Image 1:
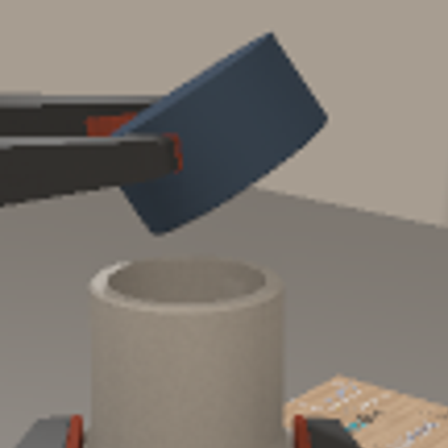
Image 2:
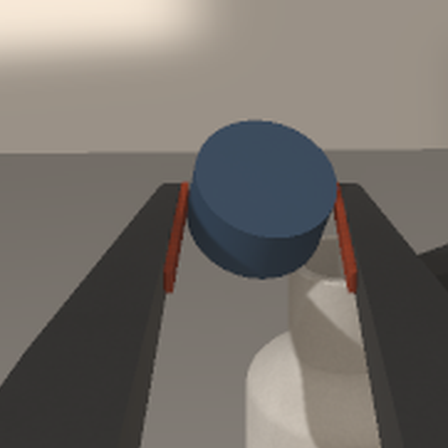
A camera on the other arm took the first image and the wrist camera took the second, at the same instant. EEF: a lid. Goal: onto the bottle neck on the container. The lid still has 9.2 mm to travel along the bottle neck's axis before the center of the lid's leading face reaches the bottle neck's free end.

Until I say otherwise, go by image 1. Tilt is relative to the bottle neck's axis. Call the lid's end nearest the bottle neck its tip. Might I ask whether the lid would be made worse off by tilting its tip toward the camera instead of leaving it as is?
Yes
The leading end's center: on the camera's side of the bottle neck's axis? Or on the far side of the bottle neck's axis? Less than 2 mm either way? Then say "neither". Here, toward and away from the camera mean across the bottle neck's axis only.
Far side
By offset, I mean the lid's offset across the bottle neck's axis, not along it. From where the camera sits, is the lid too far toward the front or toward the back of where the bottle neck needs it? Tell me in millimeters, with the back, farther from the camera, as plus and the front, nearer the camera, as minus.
+18 mm
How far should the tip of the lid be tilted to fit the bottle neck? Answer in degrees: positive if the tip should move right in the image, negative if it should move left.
-33°
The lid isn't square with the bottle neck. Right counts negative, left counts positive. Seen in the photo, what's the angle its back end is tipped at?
33°
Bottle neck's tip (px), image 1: (186, 279)
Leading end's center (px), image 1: (239, 175)
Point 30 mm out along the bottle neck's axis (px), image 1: (185, 33)
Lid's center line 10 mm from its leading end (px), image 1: (198, 113)
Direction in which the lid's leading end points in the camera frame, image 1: [0.55, 0.83, 0.04]
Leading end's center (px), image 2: (254, 217)
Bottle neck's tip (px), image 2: (344, 257)
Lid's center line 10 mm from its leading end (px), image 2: (263, 186)
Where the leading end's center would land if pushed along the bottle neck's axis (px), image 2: (254, 259)
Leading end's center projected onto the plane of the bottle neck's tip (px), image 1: (239, 242)
